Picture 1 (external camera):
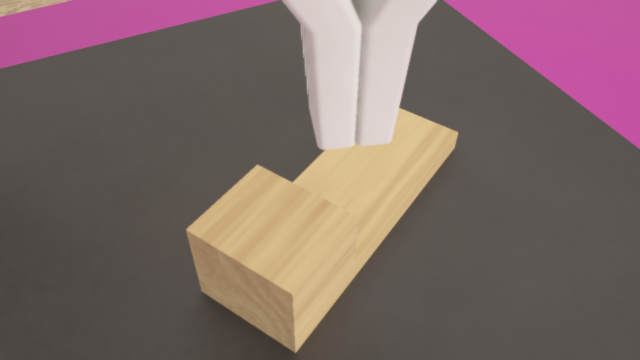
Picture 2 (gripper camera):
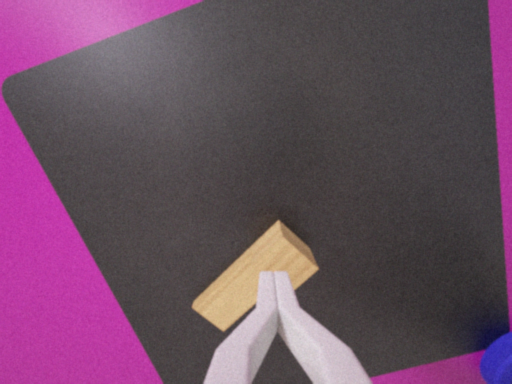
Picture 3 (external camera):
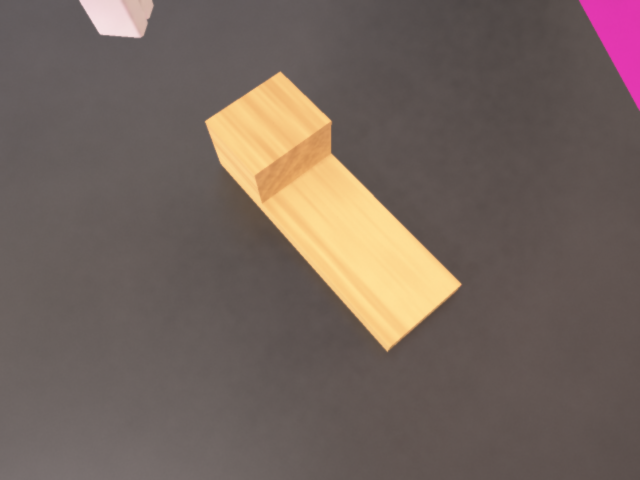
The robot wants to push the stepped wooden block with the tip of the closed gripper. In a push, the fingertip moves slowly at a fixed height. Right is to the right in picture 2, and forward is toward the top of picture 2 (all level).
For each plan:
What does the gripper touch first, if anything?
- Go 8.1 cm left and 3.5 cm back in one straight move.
Nothing
